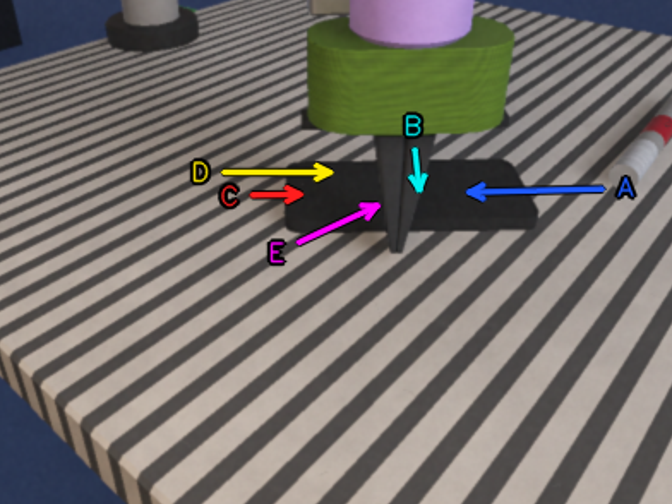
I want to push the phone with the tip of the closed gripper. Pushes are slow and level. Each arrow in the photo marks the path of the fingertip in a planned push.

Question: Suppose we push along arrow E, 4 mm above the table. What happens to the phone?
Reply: It slides, and turns clockwise by about 15° (seen from above).
